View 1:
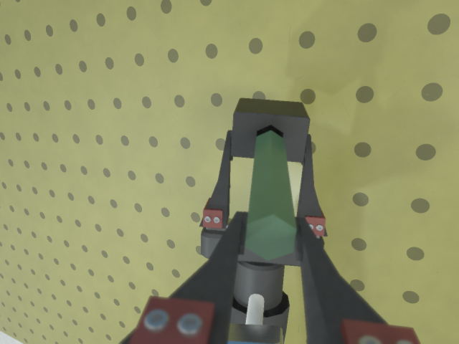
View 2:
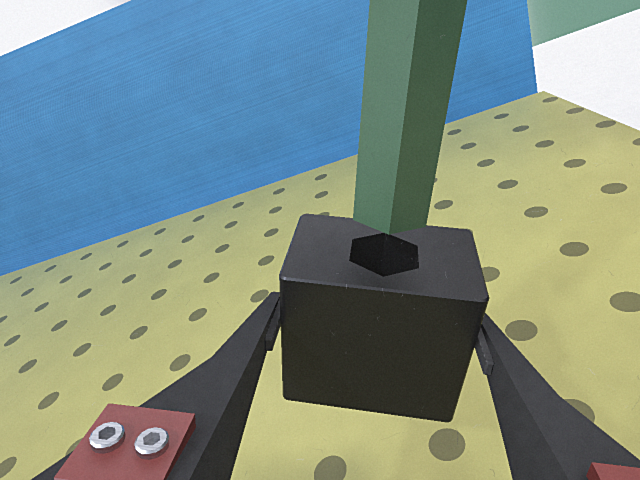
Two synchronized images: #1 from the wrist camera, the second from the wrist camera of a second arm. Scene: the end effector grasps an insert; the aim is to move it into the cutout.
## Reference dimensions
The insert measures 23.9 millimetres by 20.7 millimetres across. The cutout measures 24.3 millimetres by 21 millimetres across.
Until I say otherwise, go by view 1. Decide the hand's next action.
It's lined up and straight, so push it straight in.
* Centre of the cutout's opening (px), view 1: (269, 139)
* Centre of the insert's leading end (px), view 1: (269, 145)
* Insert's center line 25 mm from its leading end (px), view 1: (269, 157)
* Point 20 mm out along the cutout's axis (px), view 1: (269, 147)
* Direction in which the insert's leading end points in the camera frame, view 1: [0.11, -0.40, 0.91]
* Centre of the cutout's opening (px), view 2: (384, 253)
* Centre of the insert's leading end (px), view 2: (389, 212)
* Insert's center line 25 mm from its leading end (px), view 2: (399, 130)
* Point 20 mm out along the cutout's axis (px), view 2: (391, 196)
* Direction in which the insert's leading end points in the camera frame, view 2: [-0.03, 0.84, 0.55]
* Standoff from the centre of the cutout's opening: 14.4 mm
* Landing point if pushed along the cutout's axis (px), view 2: (384, 253)
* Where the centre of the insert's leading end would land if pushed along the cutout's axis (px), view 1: (269, 139)

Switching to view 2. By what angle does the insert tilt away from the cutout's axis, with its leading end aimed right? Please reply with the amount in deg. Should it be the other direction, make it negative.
0
